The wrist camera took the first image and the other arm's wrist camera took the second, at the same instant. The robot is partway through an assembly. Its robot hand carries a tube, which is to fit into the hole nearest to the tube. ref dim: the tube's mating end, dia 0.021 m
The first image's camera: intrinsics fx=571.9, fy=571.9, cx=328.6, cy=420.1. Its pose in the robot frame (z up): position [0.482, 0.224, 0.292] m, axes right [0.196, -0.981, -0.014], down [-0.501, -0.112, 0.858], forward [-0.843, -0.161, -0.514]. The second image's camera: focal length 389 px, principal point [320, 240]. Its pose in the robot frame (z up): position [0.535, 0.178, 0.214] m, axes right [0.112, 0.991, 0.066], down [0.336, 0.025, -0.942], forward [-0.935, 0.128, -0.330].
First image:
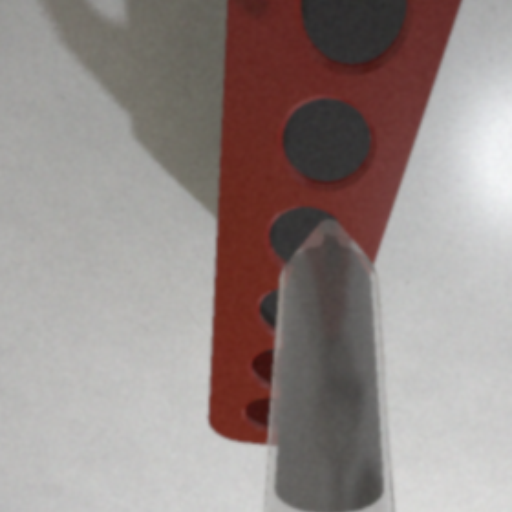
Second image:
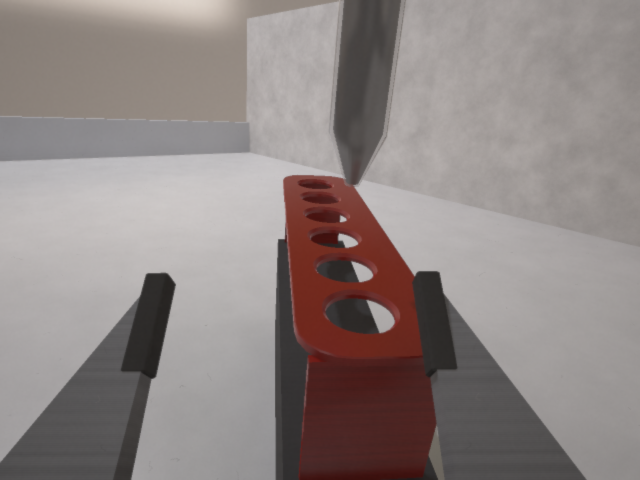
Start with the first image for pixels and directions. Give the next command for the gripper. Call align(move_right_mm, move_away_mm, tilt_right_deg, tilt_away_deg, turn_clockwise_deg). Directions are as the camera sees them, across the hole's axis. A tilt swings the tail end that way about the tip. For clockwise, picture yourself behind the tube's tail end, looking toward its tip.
align(-0.8, -0.3, 0, 0, 0)
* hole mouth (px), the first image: [326, 146]
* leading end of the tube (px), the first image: [329, 229]
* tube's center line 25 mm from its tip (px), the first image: [329, 305]
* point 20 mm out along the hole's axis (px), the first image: [326, 191]
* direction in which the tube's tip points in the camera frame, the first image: [0.00, -0.82, 0.57]
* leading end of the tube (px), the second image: [352, 185]
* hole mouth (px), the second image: [345, 266]
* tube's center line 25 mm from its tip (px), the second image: [359, 115]
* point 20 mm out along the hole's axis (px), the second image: [350, 221]
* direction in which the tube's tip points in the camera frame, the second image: [-0.07, 0.92, 0.39]
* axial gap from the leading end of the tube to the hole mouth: 34.3 mm
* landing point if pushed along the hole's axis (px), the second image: [343, 266]
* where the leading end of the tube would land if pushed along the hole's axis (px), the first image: [329, 147]
